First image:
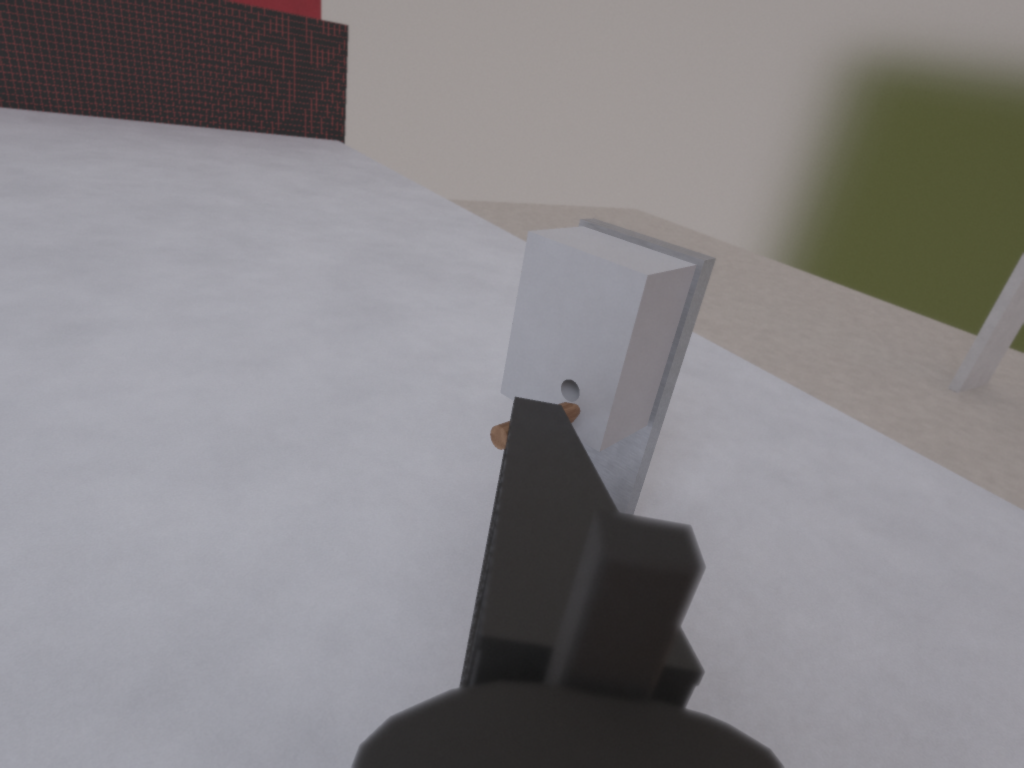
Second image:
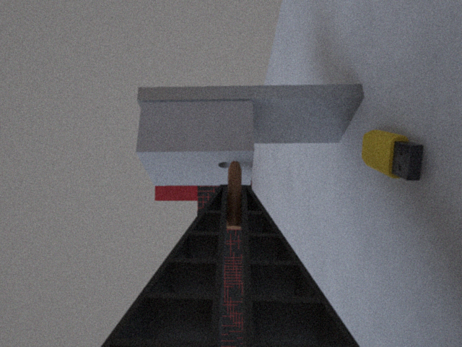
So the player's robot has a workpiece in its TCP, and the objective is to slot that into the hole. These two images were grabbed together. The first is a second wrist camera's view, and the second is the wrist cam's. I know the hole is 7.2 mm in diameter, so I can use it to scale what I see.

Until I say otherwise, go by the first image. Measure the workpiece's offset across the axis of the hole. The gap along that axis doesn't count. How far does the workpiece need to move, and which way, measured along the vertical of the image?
6 mm toward the top

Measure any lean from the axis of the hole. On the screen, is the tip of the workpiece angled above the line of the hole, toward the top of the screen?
No
